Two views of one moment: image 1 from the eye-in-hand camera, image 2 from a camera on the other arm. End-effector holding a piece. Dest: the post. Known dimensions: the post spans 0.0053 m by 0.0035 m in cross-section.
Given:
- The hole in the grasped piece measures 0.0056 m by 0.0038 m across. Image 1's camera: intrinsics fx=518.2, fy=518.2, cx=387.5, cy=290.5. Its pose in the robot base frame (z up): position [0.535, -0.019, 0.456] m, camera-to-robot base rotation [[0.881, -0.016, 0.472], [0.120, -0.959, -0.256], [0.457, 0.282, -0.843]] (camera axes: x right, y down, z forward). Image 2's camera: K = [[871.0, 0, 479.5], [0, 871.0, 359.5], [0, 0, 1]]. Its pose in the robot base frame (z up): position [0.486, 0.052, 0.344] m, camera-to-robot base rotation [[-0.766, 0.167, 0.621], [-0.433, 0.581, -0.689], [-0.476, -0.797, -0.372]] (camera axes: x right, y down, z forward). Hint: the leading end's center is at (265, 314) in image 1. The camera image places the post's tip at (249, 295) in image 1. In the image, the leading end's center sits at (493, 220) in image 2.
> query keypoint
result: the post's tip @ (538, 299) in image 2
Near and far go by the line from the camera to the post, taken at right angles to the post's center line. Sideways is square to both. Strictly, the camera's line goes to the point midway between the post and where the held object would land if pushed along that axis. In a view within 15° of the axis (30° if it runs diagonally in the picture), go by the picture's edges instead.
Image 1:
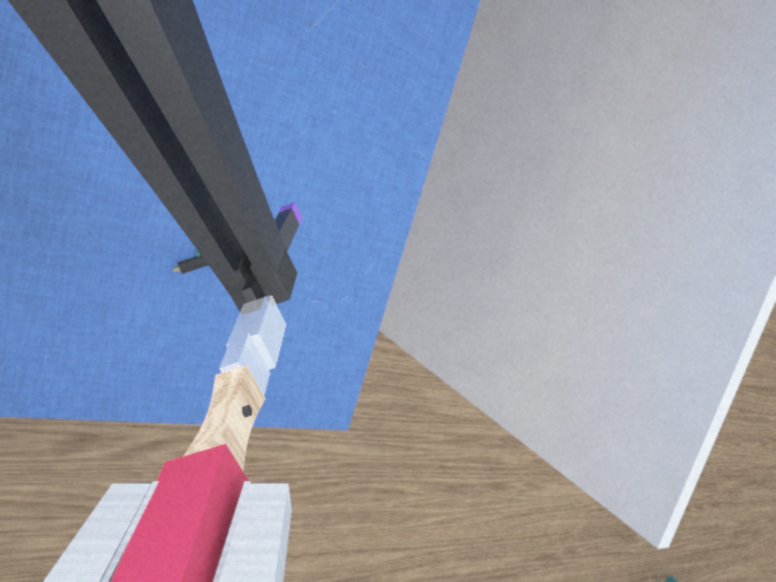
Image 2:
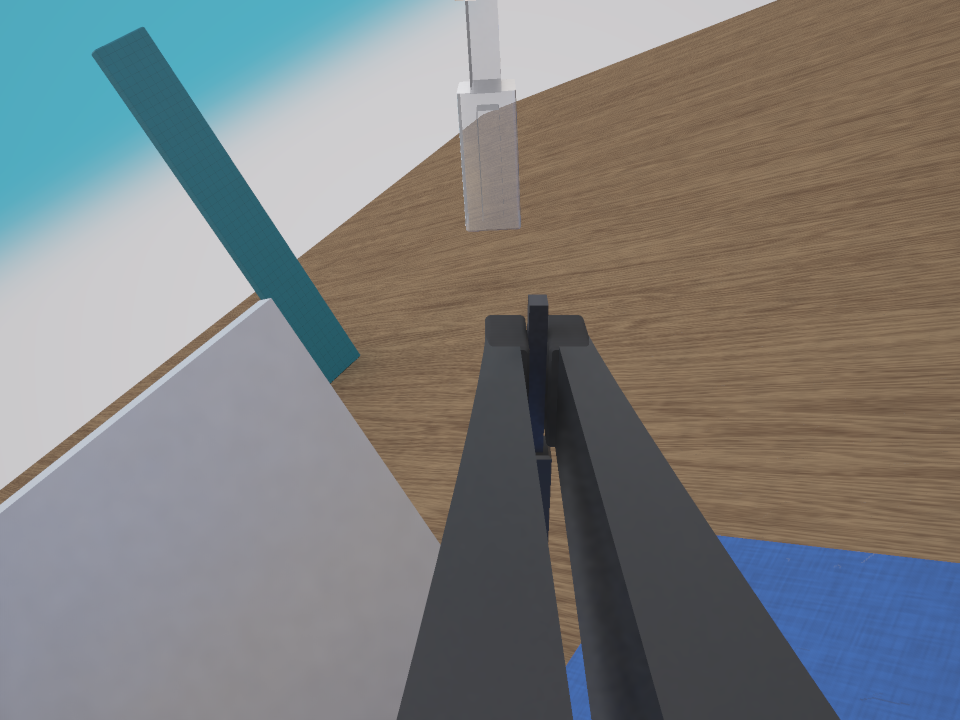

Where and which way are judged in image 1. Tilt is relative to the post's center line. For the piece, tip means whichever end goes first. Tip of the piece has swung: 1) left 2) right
1
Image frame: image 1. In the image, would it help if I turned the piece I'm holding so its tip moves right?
Yes
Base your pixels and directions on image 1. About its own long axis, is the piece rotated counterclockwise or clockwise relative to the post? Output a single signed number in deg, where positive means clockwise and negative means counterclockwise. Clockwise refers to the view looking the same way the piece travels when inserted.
+1
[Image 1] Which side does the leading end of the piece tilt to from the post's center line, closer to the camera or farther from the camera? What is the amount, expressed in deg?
Farther, 3°
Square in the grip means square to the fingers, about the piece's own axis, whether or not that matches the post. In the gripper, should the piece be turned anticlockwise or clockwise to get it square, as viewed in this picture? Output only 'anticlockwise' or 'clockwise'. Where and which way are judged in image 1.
clockwise
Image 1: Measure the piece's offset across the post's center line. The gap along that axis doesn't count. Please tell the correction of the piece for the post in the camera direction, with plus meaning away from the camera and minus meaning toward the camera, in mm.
+4.9 mm
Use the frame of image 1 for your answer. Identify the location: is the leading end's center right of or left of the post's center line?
Right
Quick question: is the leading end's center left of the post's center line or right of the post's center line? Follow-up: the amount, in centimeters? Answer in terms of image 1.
Right, 0.70 cm
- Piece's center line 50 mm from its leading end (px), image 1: (229, 420)
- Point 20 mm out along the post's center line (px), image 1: (233, 326)
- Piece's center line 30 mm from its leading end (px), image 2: (484, 45)
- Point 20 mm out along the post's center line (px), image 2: (541, 194)
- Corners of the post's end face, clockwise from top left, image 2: (528, 294), (546, 294), (548, 305), (529, 305)
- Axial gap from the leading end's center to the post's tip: 1.47 cm
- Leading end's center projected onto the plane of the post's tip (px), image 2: (493, 296)
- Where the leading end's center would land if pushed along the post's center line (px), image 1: (274, 293)
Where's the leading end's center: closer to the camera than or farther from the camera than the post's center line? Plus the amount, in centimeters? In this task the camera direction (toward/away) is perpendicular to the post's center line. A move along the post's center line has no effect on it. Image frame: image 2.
Farther, 0.14 cm
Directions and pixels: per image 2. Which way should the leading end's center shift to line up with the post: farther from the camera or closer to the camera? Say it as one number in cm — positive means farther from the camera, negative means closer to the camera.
-0.14
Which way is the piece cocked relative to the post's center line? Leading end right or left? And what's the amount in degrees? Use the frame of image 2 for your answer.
Right, 3°
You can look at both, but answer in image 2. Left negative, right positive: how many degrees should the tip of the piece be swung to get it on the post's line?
-3°
